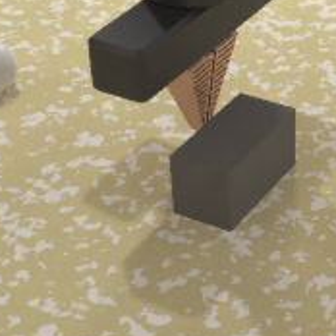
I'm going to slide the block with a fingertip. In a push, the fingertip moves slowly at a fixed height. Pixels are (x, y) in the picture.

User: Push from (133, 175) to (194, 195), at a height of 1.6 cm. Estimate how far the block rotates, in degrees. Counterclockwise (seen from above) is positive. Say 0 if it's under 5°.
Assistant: 23
